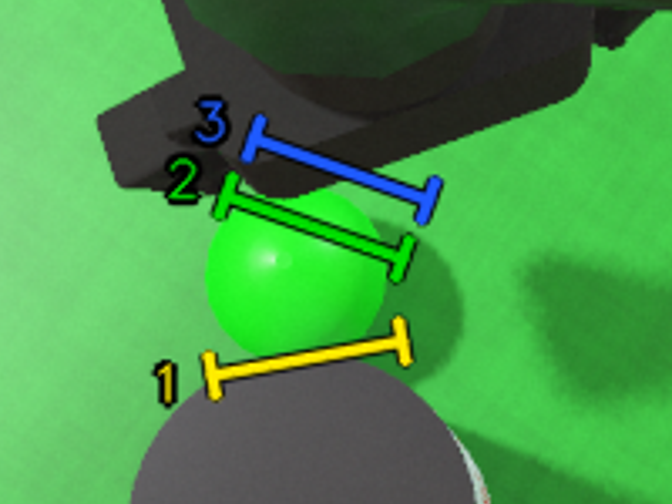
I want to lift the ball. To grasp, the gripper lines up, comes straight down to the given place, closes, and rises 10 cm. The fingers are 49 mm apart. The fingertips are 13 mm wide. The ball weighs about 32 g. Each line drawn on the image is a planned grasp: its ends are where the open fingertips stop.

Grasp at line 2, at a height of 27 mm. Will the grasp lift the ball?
Yes
